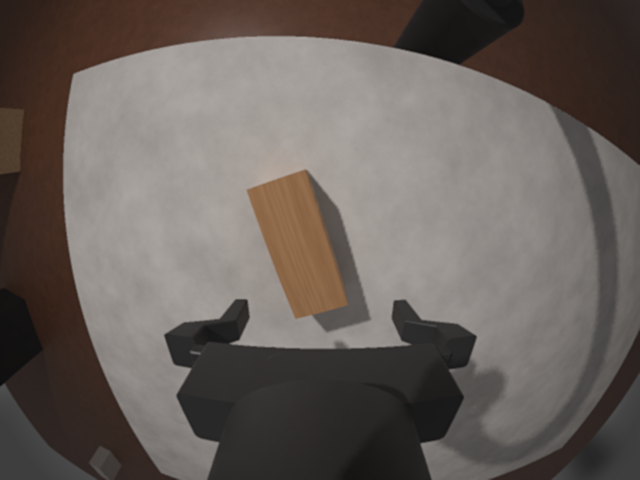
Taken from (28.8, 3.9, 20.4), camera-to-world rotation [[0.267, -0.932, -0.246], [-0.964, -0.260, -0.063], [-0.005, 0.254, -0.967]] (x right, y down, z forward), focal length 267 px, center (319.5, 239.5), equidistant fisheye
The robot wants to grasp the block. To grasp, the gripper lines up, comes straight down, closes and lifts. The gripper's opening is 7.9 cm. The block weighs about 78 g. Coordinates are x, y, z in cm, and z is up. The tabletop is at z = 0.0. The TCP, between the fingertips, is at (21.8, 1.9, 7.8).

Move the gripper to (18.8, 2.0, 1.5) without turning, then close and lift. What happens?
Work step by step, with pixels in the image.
Open fingertips: (261, 302) and (359, 303)
Their height above the table: 1.5 cm
Way in: clear.
The fingers overlap it by 1.7 cm from their tips.
They only catch its edge, so the first finger pushes it aside.
Answer: A finger catches its edge, and pushes it aside.

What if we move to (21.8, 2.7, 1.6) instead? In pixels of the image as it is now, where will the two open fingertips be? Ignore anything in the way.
(259, 266) and (363, 267)

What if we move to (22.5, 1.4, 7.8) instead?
(259, 301) and (405, 301)
